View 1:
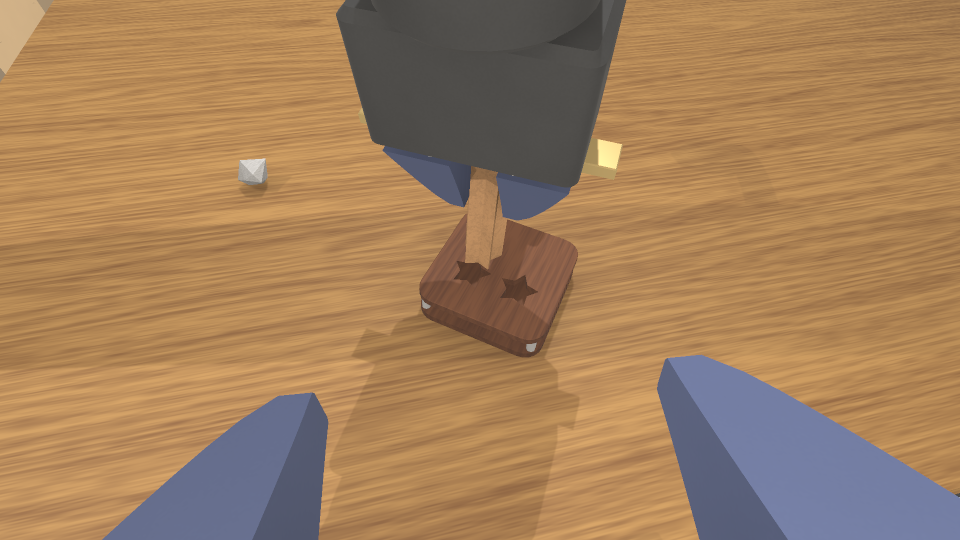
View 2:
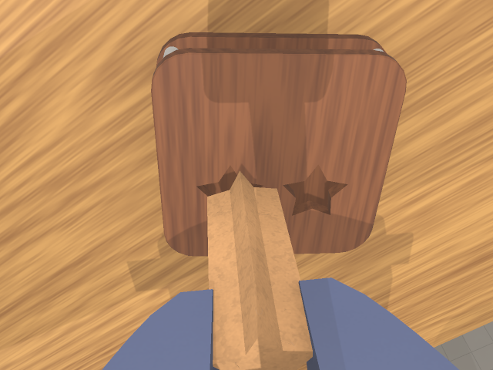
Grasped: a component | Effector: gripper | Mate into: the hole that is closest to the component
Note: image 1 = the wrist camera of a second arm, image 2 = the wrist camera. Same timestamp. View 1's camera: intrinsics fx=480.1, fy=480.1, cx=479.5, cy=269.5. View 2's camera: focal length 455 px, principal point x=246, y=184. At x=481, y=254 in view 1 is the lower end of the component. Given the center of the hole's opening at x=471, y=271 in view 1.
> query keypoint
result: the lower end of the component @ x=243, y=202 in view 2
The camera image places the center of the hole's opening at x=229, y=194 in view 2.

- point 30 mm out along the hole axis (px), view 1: x=472, y=237
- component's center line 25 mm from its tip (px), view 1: x=484, y=223
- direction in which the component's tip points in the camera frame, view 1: [-0.06, 0.63, 0.77]
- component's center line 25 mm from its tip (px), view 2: x=250, y=255
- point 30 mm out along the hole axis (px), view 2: x=234, y=256
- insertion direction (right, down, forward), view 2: [-0.07, -0.56, 0.82]
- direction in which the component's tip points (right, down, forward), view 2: [-0.08, -0.53, 0.84]
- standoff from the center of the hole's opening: 11.5 mm
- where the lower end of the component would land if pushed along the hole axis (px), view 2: x=240, y=181
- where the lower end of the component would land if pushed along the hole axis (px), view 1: x=480, y=267

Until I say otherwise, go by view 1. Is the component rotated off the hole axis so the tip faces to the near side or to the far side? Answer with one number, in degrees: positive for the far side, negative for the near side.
-1.6

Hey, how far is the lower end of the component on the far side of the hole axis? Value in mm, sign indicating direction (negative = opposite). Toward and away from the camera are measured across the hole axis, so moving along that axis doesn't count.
3.7

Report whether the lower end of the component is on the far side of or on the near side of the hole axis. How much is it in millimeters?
far side, 3.7 mm

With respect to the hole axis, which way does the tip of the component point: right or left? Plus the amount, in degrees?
left, 1.4°

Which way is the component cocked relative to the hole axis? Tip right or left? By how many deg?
left, 1.4°

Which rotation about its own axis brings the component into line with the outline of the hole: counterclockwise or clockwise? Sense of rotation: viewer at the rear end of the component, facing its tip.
clockwise

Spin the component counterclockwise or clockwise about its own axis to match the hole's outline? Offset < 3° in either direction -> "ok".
clockwise
